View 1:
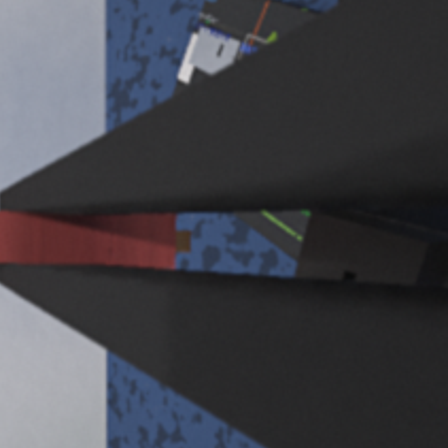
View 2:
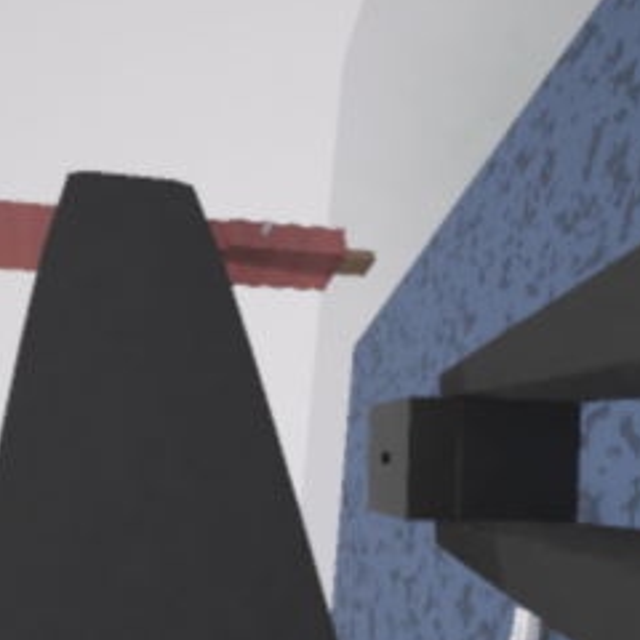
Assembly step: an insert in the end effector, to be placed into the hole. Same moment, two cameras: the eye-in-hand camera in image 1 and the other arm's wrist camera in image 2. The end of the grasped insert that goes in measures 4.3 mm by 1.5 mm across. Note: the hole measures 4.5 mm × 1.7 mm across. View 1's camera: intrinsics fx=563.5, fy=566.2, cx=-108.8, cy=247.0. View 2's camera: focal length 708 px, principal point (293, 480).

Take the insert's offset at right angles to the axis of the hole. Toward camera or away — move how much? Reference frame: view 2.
5.4 mm toward the camera.
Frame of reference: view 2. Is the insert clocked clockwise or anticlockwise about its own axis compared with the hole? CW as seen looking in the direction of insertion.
anticlockwise
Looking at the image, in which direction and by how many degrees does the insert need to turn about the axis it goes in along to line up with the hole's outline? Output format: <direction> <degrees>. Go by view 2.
clockwise 17
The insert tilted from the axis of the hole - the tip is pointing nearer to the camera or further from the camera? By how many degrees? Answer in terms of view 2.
further, 8°
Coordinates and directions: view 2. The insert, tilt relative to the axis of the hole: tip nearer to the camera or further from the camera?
further
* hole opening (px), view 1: (346, 285)
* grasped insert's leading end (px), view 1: (188, 241)
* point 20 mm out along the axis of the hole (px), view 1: (243, 303)
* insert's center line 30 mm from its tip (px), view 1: (58, 238)
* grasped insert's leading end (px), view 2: (369, 264)
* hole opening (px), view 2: (386, 457)
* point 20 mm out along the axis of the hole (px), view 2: (241, 454)
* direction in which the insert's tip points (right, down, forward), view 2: [0.96, -0.02, 0.29]
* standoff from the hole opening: 2.7 mm
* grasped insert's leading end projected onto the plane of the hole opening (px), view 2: (388, 265)
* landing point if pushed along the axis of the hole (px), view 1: (199, 240)
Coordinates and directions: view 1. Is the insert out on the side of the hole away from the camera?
Yes
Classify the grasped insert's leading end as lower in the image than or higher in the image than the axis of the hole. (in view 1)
higher
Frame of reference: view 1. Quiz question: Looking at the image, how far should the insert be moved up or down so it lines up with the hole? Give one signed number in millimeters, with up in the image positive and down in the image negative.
-10.9 mm
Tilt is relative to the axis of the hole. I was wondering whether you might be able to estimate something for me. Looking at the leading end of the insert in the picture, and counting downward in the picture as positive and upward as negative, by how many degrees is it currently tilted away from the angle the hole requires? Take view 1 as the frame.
+6°
